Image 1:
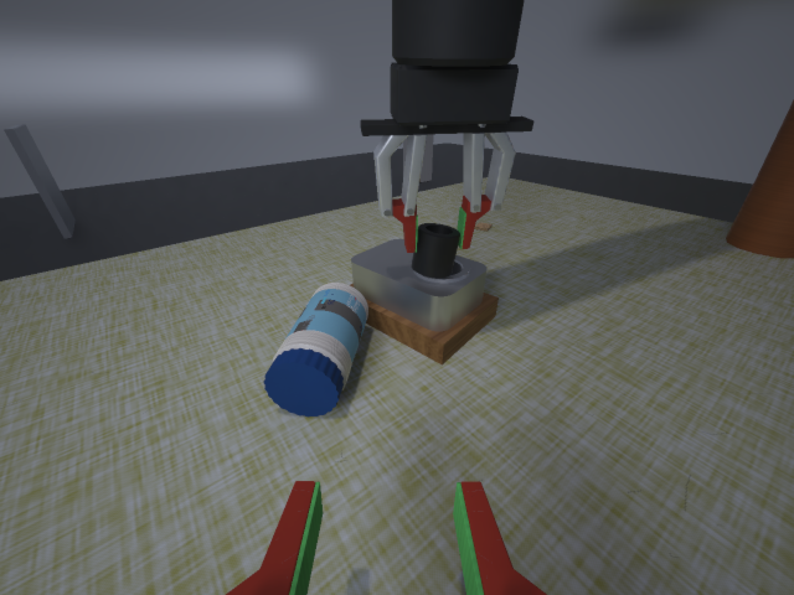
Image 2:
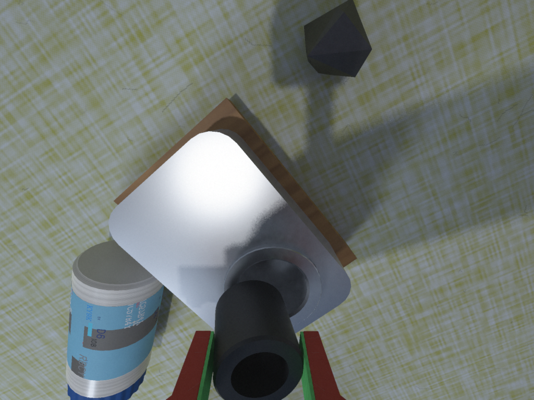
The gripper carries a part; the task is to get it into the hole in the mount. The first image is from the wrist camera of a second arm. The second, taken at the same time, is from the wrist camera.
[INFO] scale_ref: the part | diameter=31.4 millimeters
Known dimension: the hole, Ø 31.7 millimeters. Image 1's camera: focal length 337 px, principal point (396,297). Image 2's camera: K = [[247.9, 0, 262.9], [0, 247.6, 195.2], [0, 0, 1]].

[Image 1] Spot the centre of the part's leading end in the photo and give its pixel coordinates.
(431,268)
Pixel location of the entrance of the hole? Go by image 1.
(441,265)
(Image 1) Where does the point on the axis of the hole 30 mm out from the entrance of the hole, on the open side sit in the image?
(443,229)
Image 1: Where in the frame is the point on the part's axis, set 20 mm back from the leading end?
(436,244)
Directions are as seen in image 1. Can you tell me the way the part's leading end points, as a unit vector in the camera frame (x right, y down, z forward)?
[-0.13, 0.87, 0.48]
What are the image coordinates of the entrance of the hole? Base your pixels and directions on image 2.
(272,291)
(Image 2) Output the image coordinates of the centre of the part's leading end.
(250,310)
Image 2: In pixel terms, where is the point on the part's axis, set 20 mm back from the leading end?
(256,347)
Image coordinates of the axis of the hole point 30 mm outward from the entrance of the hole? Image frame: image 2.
(277,349)
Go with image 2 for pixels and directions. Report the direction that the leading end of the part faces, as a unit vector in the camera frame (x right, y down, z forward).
[-0.16, -0.27, 0.95]
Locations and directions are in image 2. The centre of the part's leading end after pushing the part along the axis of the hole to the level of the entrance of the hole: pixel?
(250,306)
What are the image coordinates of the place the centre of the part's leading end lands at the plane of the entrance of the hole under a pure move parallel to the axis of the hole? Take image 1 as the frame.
(431,271)
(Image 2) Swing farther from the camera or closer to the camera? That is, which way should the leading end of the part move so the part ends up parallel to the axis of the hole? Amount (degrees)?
1° closer
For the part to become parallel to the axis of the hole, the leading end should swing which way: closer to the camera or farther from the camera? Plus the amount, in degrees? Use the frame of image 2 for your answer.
1° closer
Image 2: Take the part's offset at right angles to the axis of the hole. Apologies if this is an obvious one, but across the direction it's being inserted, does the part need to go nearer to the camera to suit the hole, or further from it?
nearer
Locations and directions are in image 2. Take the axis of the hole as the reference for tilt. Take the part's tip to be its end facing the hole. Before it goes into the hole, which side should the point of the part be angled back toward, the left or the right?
It should be angled back toward the right.
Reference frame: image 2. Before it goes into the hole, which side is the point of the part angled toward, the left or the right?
It's angled toward the left.
